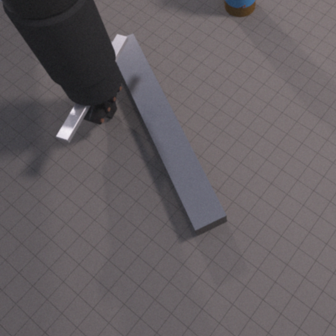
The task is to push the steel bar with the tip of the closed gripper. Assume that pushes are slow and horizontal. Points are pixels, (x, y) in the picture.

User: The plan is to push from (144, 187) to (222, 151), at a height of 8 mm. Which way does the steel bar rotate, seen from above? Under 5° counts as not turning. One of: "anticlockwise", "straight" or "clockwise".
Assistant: anticlockwise

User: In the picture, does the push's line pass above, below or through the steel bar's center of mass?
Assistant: Below it

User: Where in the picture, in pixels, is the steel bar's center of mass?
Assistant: (162, 124)

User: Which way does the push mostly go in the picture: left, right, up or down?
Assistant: right
